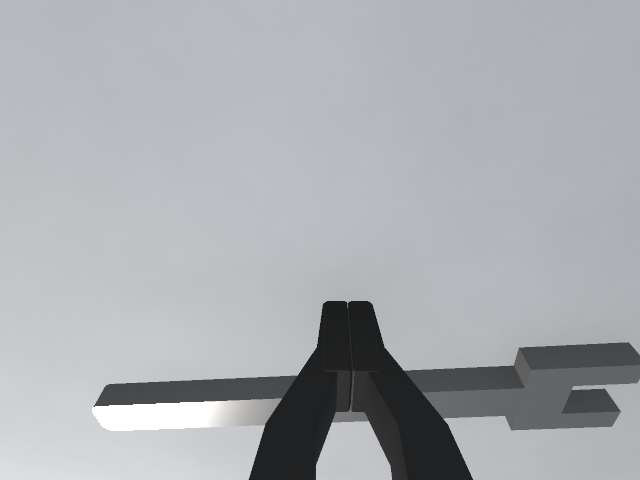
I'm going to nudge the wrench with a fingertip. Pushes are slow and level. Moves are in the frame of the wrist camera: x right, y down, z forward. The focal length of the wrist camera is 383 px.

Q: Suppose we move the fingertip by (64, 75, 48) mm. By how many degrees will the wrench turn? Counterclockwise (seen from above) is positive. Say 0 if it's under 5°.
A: -18
